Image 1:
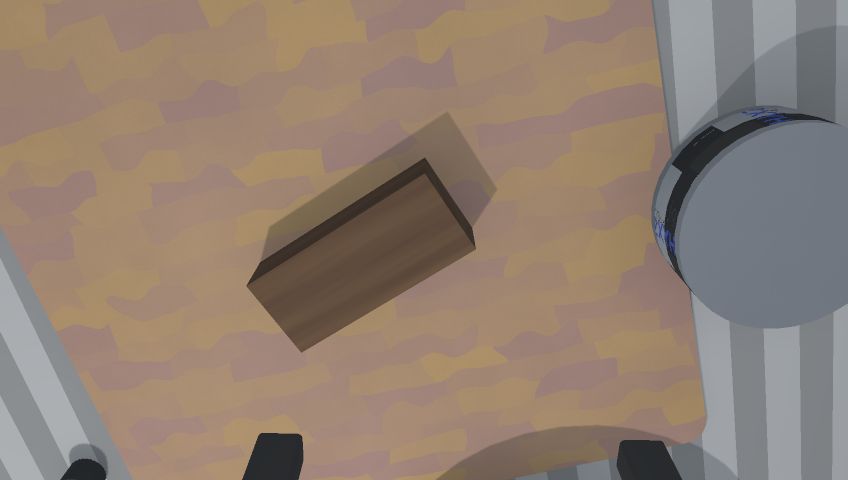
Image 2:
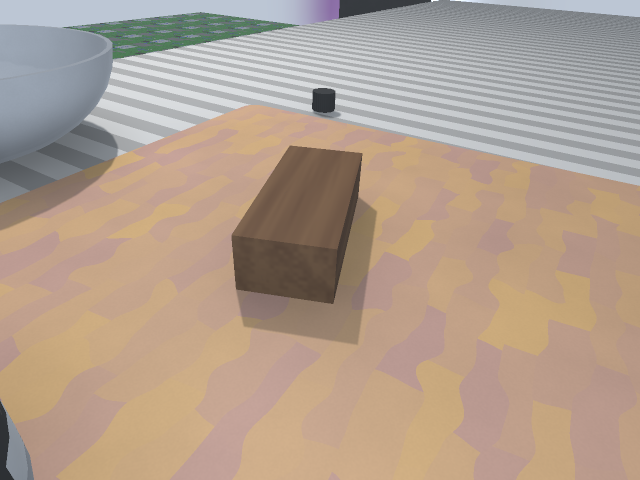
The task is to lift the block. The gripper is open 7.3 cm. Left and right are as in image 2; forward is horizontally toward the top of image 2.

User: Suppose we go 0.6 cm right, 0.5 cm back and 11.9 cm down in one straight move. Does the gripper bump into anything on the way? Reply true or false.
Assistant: false
